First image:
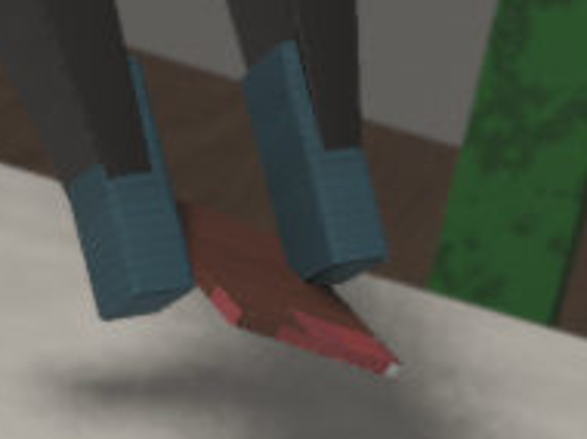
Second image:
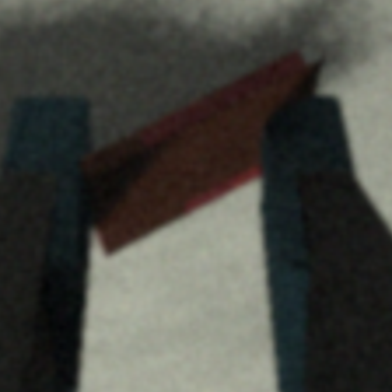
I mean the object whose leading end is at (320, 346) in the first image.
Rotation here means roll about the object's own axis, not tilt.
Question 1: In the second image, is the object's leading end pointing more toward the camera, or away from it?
Away

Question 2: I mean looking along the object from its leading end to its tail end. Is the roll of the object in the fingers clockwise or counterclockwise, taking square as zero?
Clockwise

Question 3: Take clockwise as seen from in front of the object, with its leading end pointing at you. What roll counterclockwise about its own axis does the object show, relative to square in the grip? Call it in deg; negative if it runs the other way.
-28

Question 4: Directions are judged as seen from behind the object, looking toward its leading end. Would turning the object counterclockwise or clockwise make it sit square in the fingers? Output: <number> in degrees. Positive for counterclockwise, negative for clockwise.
-28
